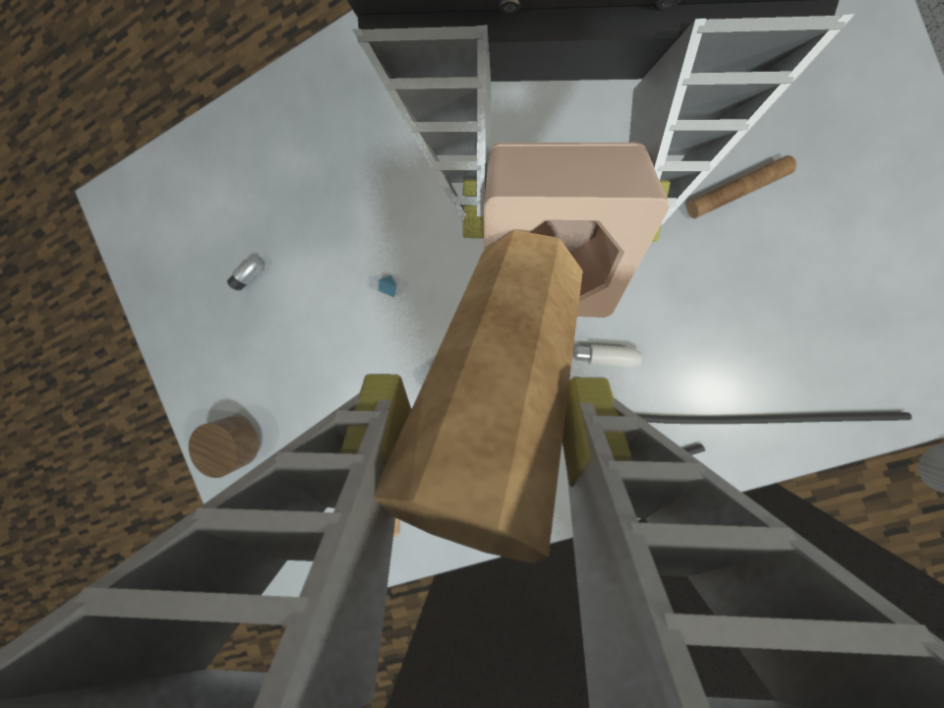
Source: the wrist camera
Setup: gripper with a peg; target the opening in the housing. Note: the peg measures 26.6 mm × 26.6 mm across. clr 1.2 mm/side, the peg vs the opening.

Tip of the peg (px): (528, 277)
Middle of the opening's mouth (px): (558, 269)
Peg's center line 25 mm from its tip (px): (509, 344)
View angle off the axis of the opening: 43.9 deg
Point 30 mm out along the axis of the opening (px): (567, 361)
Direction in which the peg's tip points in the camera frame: [0.28, -0.76, 0.59]
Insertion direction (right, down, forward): [0.08, -0.85, 0.52]
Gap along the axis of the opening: 3 mm
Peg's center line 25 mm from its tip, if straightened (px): (529, 354)
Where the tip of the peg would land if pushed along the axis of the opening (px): (527, 269)
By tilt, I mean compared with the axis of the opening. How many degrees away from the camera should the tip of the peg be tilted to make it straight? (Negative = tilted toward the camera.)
-8.6°
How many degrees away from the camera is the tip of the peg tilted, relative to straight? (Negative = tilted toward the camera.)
8.6°
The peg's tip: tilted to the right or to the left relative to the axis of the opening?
Right
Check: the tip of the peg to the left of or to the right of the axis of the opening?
Left
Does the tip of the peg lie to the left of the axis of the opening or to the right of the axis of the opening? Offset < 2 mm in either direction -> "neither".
Left
